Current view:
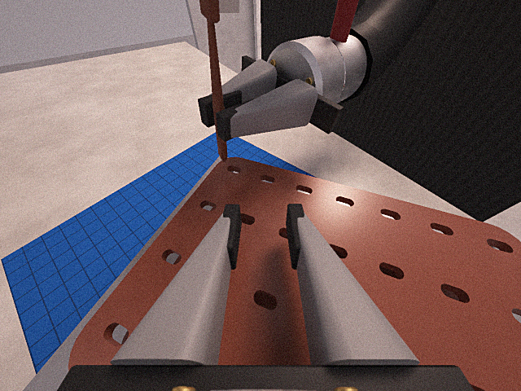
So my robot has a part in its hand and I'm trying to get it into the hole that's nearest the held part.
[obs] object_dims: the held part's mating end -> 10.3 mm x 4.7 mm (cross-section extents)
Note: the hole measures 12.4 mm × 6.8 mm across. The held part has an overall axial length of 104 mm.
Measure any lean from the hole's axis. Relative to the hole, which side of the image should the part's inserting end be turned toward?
Right
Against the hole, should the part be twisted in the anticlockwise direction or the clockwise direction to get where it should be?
anticlockwise
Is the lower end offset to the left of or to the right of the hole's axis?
Left
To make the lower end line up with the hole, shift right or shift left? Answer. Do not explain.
Right
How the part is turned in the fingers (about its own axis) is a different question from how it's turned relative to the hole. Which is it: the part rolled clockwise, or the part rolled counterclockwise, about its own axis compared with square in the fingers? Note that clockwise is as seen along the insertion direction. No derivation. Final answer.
Clockwise
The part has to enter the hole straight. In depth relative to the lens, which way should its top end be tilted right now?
Away from the lens
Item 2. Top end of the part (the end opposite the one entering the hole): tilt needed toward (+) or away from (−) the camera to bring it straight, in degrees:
-4°
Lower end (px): [223, 159]
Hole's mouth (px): [234, 169]
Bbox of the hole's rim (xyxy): [226, 165, 241, 173]
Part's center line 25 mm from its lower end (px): [220, 130]
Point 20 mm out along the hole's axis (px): [230, 149]
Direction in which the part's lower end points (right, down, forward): [-0.11, 0.57, 0.81]
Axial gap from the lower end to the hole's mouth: 11.9 mm
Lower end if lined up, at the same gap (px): [231, 158]
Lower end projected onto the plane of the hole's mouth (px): [226, 170]
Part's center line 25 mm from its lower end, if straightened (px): [216, 129]
